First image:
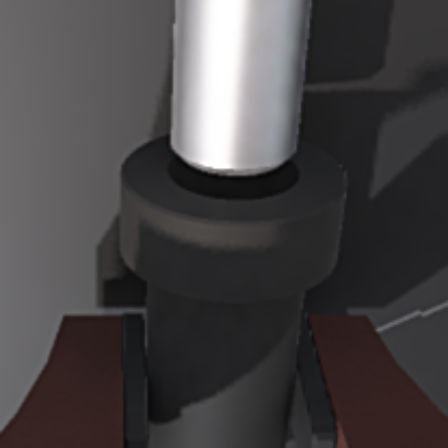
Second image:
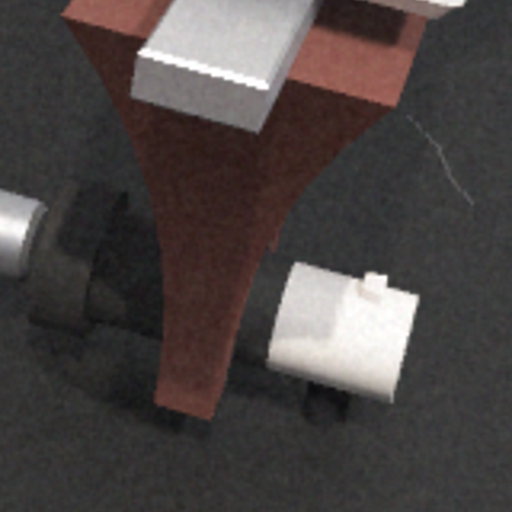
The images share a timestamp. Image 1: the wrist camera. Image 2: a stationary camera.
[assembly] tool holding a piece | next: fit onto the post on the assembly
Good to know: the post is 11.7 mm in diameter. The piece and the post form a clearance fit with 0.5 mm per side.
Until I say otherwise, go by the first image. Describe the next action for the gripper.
It's lined up and straight, so push it straight on.
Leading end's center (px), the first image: (233, 170)
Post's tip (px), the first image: (232, 153)
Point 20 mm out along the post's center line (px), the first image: (221, 331)
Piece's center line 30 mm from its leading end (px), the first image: (215, 418)
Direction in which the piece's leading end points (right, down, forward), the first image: [0.00, -0.81, -0.58]
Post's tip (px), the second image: (38, 243)
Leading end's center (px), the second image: (51, 249)
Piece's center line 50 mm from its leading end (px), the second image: (396, 347)
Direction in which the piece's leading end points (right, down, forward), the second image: [-0.95, -0.25, 0.19]
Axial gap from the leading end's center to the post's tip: 2 mm
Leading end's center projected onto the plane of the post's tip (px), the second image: (38, 245)
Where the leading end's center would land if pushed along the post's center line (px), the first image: (234, 151)
